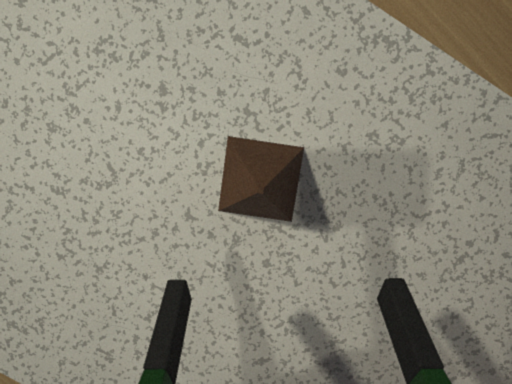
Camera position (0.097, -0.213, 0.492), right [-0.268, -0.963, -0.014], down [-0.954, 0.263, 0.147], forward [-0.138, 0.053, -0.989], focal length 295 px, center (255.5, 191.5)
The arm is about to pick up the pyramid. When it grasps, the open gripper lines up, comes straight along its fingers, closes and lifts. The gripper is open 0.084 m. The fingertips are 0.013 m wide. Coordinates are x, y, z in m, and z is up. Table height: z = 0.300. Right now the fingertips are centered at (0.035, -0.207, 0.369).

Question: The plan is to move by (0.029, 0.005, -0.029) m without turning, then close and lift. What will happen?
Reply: The fingers miss it, and close on air.

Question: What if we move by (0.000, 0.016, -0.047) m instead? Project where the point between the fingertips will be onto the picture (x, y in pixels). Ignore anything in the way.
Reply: (252, 258)

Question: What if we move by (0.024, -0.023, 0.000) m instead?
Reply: (323, 224)

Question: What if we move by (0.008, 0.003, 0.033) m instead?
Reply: (278, 316)

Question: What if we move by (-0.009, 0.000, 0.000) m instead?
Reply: (289, 308)

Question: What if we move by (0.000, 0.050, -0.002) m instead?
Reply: (178, 313)

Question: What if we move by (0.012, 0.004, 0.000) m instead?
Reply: (267, 266)

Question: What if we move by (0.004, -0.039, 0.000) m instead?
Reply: (368, 259)

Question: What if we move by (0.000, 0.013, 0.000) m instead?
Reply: (255, 296)
